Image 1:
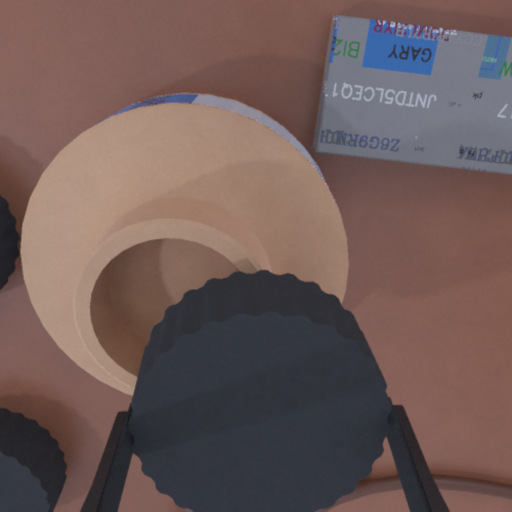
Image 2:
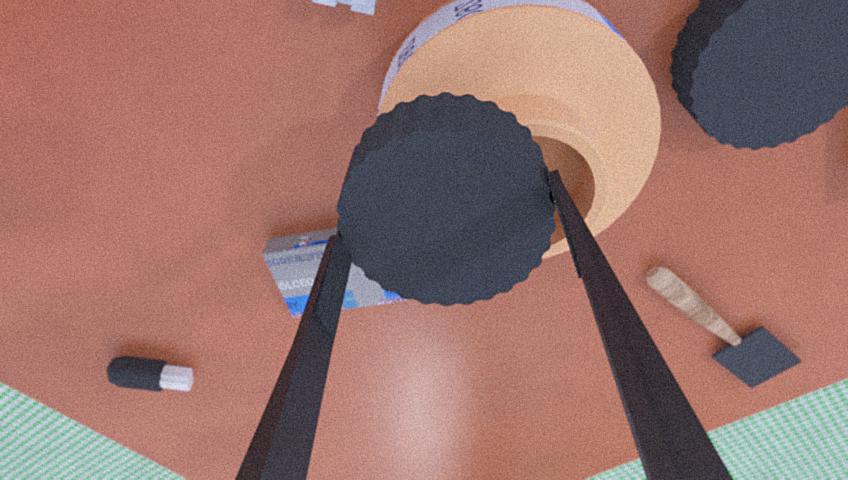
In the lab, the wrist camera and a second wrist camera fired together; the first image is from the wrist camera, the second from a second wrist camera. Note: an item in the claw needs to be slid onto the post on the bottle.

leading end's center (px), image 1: [256, 373]
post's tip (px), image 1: [173, 316]
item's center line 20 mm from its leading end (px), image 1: [261, 423]
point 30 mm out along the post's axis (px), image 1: [155, 383]
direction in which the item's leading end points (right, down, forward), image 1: [-0.06, -0.37, 0.93]
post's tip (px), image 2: [525, 197]
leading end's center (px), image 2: [446, 185]
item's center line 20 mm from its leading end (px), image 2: [445, 223]
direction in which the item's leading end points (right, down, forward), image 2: [0.06, -0.61, 0.79]
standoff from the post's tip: 5 mm
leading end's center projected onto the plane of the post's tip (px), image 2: [446, 177]
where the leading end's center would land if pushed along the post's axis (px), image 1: [256, 364]
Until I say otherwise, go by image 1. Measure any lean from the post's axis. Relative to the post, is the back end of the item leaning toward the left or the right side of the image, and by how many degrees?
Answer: Toward the right side, 3 degrees
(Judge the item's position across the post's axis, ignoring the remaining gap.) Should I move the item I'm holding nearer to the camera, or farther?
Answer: I should move it nearer.
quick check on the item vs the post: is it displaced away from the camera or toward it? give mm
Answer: away from the camera, 12 mm
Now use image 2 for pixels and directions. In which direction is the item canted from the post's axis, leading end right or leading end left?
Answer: right
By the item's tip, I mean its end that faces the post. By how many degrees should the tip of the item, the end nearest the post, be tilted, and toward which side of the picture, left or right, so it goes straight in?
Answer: 3° to the left
